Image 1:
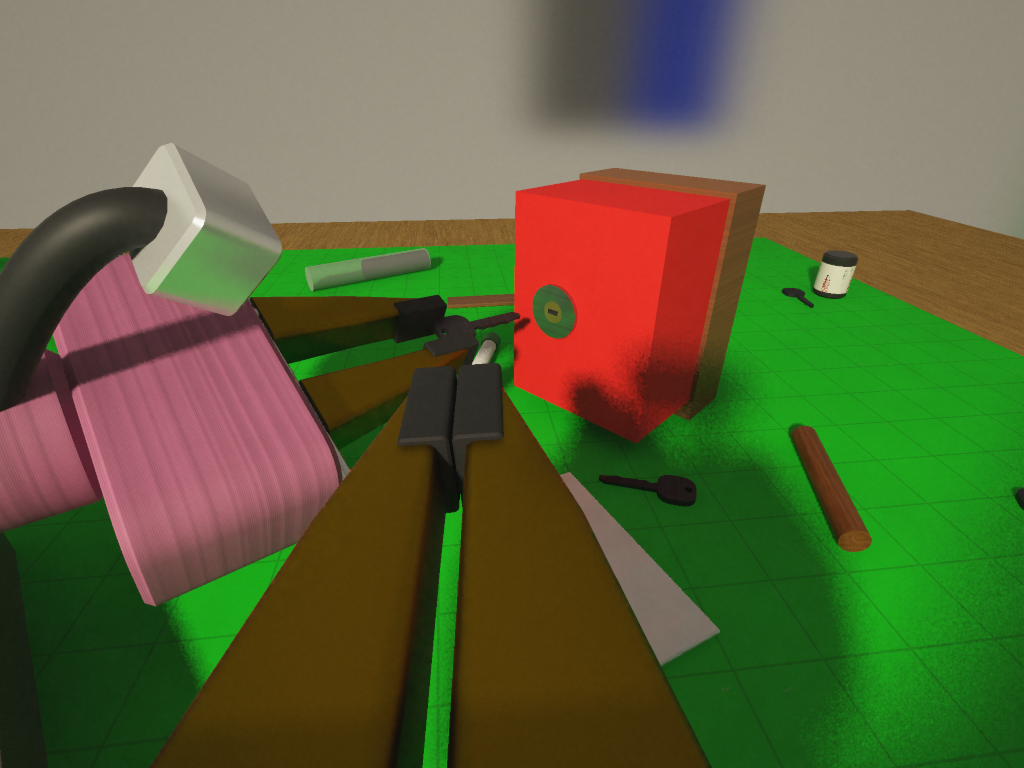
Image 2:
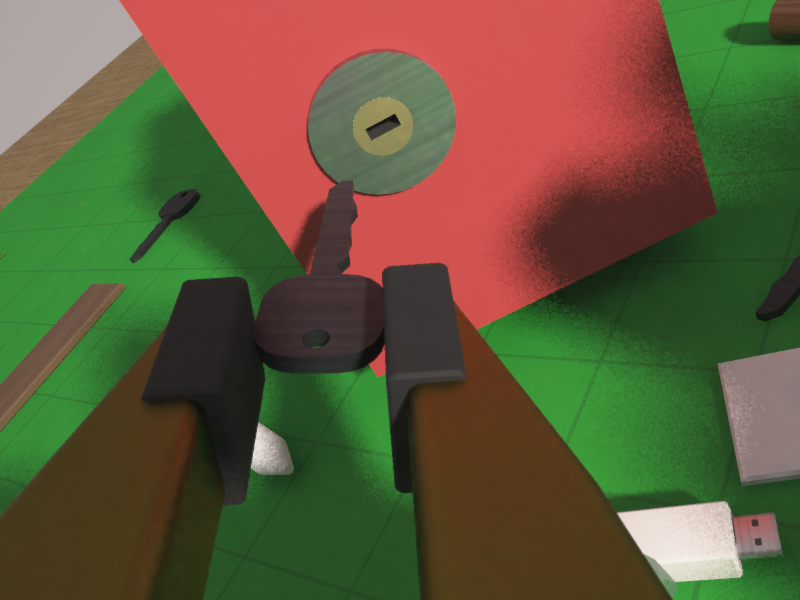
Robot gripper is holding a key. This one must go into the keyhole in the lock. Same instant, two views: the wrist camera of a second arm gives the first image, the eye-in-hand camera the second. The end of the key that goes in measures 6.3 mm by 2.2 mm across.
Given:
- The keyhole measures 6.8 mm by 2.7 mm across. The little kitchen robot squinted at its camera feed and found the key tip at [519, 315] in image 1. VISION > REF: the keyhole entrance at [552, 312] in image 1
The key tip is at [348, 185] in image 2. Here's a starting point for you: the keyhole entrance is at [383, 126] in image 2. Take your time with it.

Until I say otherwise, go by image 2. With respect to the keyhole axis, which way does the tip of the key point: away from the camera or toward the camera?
toward
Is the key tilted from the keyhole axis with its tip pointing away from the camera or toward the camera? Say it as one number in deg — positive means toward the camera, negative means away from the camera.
+1.8
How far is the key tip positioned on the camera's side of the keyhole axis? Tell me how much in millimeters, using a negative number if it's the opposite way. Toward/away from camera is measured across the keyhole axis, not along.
-2
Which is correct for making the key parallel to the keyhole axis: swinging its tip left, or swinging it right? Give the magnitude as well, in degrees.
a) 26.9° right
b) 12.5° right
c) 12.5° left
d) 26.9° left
c
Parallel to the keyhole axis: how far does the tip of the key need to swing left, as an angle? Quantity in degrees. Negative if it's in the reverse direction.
+12.5
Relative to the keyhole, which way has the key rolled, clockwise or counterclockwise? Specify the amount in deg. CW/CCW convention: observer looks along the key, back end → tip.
clockwise, 22.8°
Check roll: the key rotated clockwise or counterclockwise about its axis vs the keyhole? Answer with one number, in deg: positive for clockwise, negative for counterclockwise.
+22.8
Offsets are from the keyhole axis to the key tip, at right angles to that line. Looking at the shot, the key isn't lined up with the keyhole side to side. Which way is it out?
Left
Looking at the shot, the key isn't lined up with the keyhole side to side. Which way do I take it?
Right
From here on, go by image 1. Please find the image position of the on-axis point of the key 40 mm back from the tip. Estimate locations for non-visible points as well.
[453, 331]
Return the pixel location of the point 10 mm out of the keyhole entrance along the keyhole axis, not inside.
[540, 317]
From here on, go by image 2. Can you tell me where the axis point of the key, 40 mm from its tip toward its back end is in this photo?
[321, 326]
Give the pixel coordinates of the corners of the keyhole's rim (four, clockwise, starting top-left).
[365, 129], [395, 113], [401, 124], [371, 140]
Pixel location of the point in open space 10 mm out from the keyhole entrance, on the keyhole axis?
[390, 146]
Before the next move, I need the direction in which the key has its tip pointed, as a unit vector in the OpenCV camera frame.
[0.05, -0.63, 0.78]
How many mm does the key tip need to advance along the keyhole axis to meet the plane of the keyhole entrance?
16 mm
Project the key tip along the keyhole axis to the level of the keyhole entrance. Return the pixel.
[340, 150]
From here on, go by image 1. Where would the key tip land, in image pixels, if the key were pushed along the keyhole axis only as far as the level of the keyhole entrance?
[539, 307]
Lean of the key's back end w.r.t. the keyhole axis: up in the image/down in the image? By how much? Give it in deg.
up, 7.4°
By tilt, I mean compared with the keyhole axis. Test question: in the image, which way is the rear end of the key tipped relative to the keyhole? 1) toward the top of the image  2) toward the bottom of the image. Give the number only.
1
